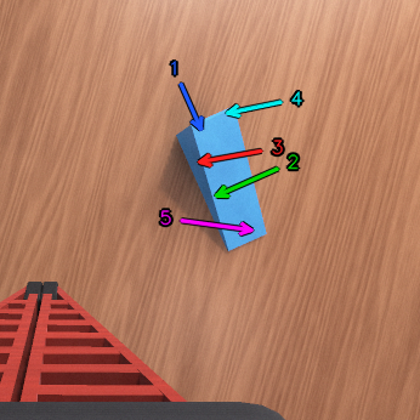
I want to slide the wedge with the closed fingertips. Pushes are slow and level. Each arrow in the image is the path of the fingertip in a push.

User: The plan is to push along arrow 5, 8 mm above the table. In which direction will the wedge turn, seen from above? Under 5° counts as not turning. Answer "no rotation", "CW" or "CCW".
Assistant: CCW
